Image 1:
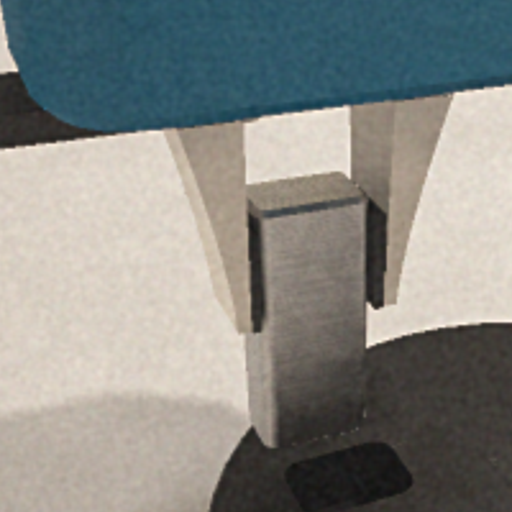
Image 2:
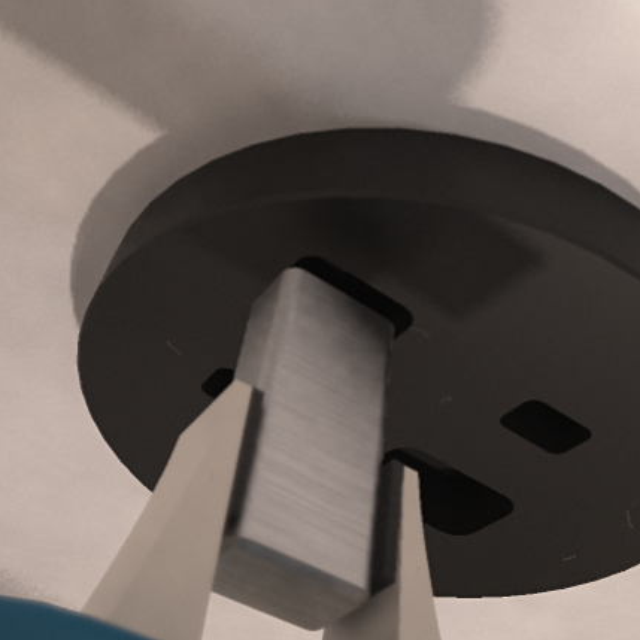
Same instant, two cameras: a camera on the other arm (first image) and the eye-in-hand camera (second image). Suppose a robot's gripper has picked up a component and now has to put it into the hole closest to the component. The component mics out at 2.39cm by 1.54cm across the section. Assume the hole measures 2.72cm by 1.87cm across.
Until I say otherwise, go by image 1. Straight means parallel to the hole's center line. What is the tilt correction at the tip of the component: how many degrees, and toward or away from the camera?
5° away from the camera
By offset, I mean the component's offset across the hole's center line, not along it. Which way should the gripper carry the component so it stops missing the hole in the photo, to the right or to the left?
It should carry it to the right.
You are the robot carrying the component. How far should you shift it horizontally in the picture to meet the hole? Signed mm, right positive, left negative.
+9 mm
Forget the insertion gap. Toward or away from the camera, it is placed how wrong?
Too far away from the camera
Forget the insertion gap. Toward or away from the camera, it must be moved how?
Toward the camera
